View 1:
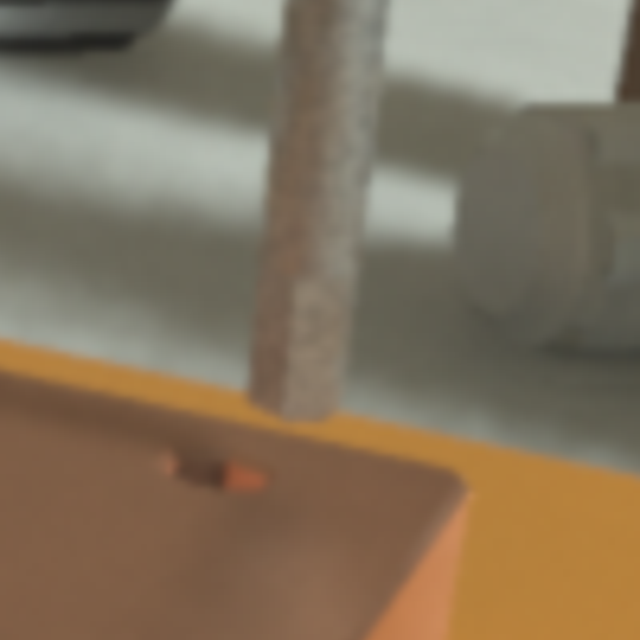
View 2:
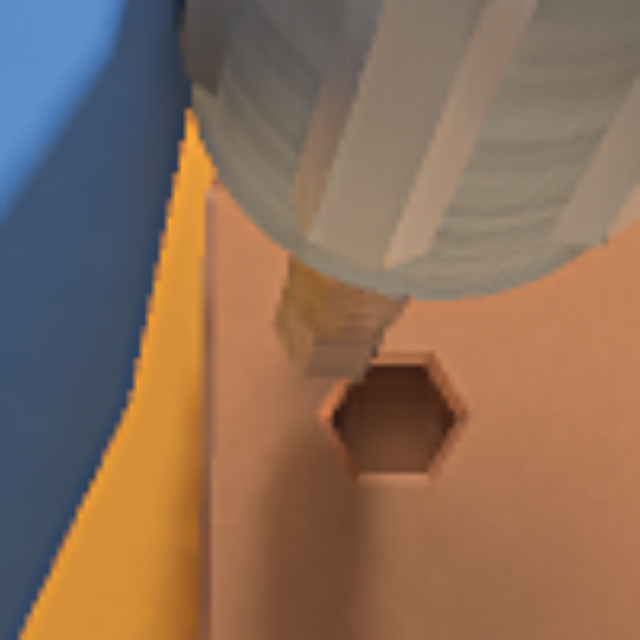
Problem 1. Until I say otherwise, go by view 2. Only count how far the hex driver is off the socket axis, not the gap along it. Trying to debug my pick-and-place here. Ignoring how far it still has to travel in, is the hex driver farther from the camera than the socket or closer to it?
Farther

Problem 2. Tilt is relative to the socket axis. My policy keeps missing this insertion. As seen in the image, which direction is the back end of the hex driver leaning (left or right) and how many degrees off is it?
Right, 5 degrees

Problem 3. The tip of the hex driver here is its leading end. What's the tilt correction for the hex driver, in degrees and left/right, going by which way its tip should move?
5° right

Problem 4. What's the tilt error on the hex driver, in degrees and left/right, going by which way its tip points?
5° left

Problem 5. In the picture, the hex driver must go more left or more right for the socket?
More right

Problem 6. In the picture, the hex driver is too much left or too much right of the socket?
Too much left
